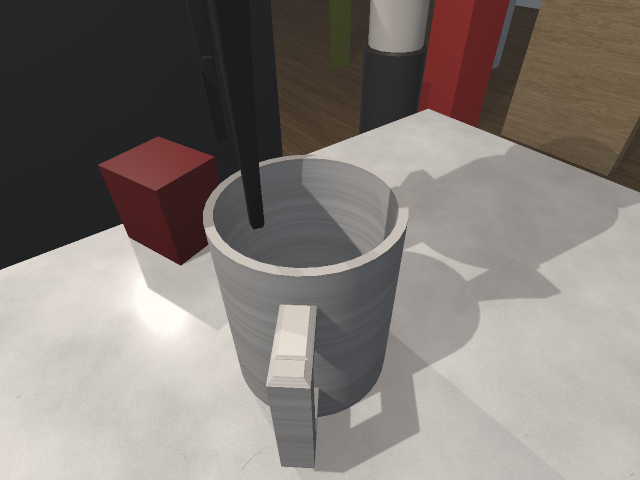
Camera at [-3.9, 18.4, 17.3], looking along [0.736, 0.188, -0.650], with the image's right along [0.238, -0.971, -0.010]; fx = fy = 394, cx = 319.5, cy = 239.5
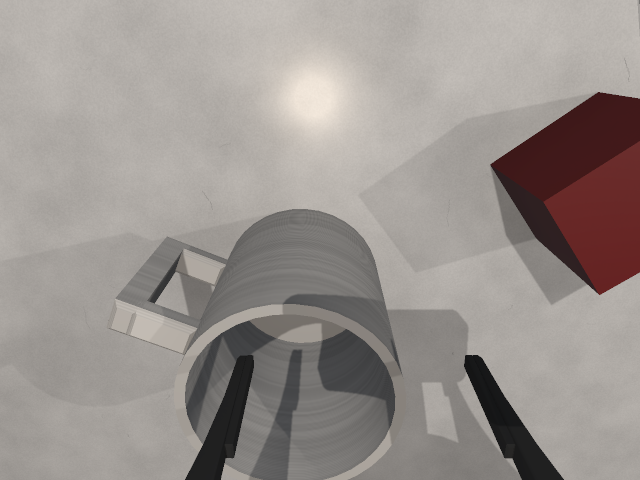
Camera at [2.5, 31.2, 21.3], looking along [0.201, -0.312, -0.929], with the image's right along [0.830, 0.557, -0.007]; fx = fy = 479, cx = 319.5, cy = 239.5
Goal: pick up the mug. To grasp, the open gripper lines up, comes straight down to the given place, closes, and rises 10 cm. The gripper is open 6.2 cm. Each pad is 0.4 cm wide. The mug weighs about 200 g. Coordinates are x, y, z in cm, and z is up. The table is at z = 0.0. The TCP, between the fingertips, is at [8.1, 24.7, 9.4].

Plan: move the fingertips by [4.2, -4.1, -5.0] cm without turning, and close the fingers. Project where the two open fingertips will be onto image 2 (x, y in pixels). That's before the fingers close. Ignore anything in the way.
[304, 402] and [446, 402]

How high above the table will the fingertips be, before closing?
4.5 cm

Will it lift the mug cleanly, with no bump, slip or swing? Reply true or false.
false
